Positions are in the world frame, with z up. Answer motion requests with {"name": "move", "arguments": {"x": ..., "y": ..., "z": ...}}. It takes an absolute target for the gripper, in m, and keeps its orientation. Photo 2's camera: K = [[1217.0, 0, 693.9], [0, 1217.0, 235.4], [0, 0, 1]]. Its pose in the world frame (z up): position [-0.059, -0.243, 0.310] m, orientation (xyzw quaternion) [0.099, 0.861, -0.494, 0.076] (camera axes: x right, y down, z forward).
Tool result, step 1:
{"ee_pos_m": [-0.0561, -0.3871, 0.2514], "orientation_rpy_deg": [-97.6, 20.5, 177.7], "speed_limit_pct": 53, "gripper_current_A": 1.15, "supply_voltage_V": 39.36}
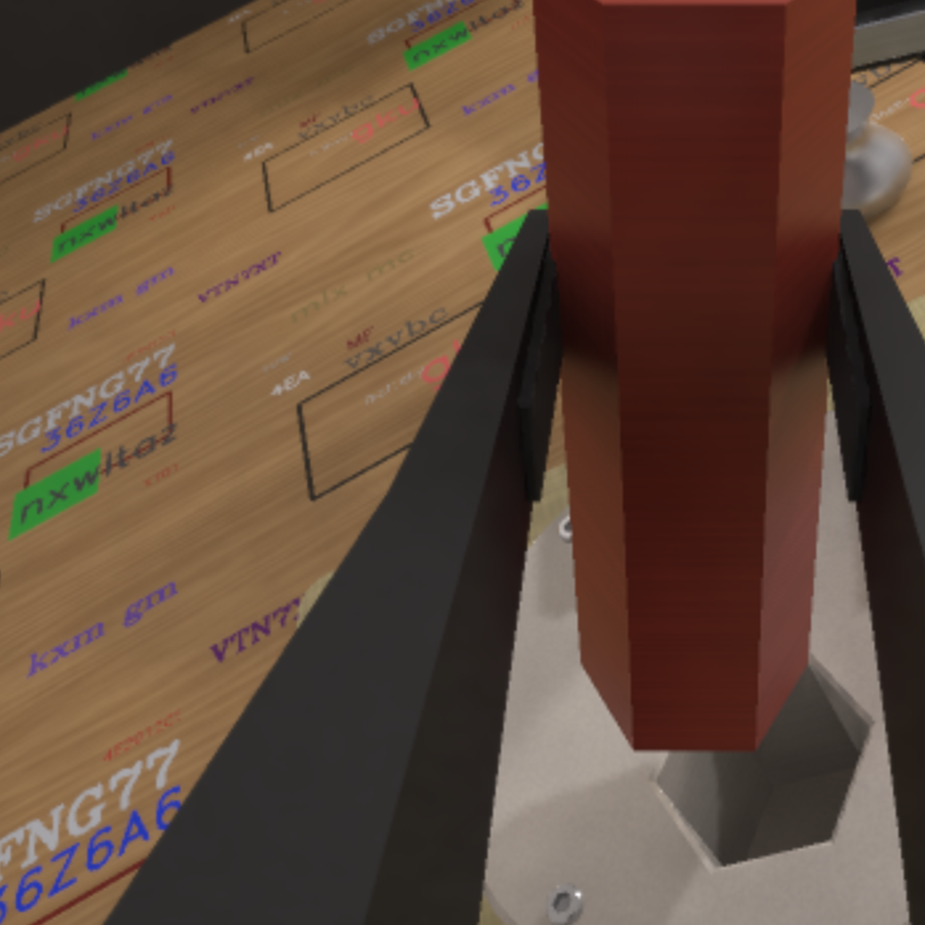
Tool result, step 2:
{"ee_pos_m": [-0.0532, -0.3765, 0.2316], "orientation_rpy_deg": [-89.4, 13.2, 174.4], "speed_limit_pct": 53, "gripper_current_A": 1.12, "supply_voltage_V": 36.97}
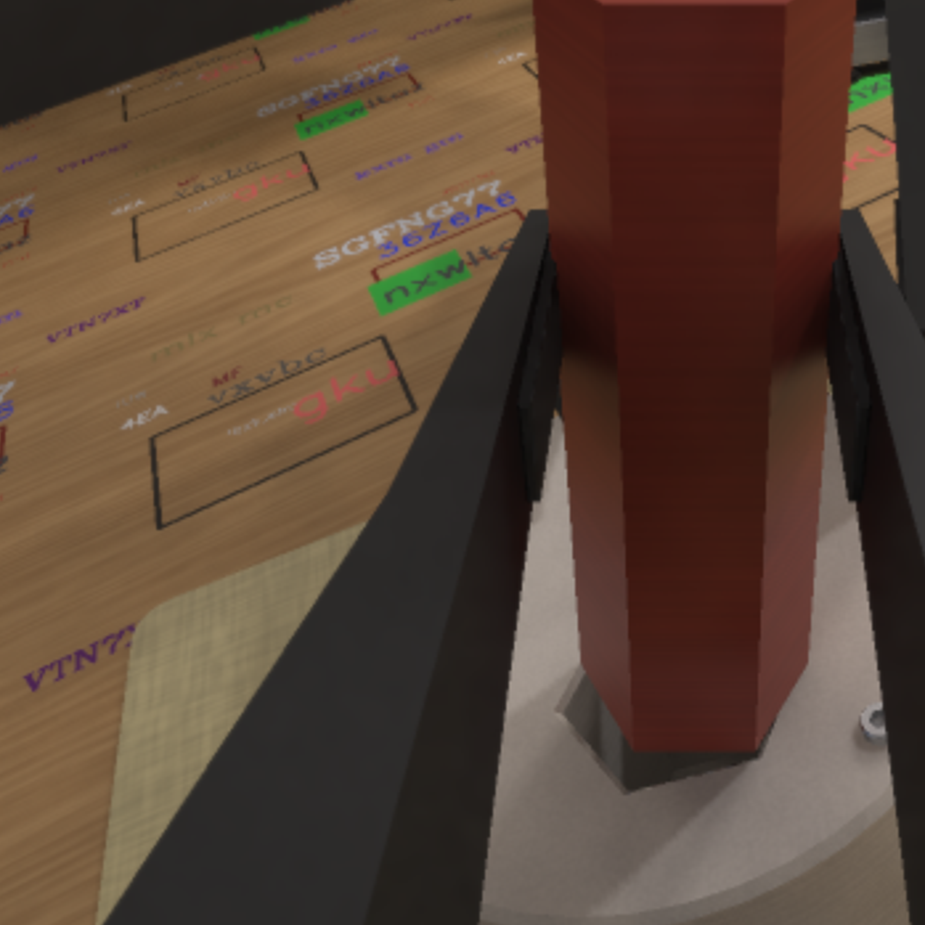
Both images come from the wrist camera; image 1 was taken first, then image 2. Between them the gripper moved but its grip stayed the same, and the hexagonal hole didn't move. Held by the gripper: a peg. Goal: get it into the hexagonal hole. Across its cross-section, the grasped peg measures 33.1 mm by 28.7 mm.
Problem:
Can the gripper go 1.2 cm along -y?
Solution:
{"name": "move", "arguments": {"x": -0.0532, "y": -0.3885, "z": 0.2316}}
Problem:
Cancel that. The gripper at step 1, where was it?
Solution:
[-0.0561, -0.3871, 0.2514]
